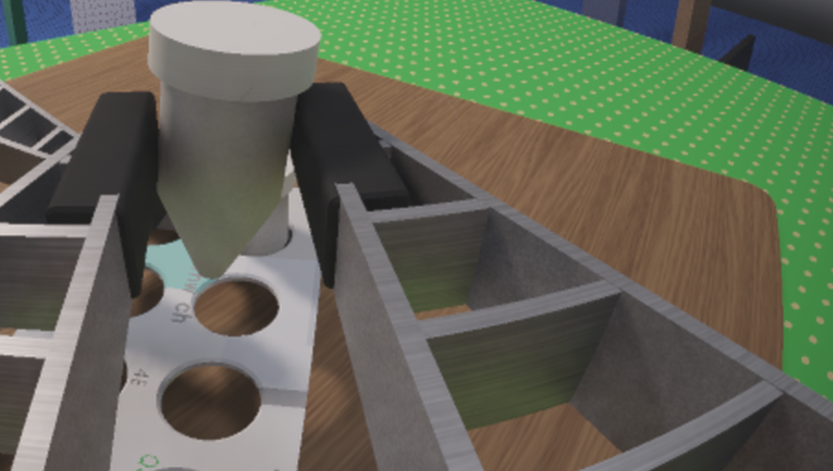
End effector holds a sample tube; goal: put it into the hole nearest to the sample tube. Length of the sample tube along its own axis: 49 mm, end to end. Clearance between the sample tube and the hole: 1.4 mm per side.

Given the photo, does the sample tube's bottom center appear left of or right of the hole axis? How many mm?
Right, 2.8 mm
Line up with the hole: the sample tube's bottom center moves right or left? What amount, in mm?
Left, 2.8 mm
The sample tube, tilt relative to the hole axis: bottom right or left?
Left
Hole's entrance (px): (210, 397)
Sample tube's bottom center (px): (210, 269)
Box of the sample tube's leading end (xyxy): [196, 260, 225, 279]
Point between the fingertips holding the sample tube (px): (223, 125)
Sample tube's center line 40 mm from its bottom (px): (230, 76)
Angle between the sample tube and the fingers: 88°
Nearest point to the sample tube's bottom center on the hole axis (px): (195, 269)
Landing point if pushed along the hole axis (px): (222, 398)
